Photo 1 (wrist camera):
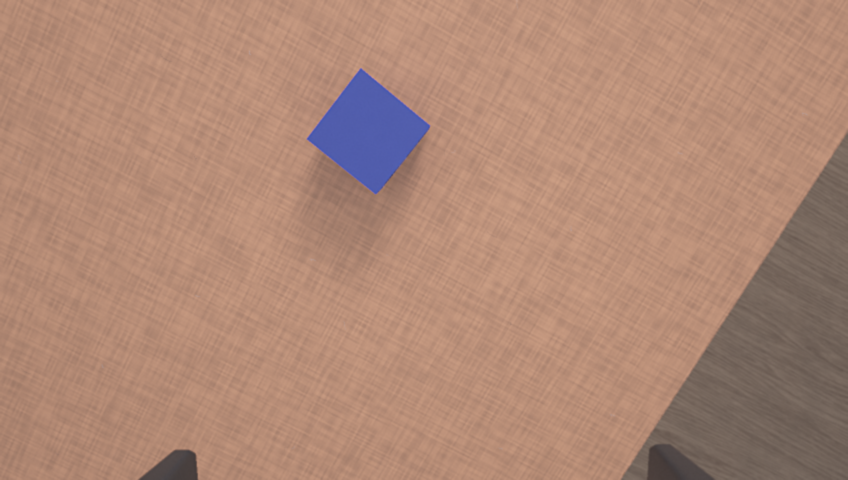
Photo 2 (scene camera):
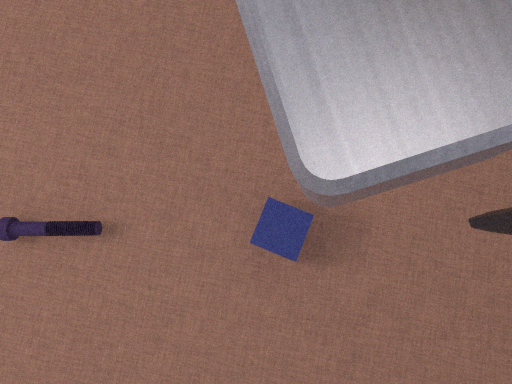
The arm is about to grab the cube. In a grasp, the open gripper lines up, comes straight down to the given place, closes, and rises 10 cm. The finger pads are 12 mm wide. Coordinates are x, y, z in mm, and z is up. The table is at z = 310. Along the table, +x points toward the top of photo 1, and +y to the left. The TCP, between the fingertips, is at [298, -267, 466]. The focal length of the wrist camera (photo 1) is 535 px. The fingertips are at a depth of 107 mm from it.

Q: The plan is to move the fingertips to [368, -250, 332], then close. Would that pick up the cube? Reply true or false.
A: true
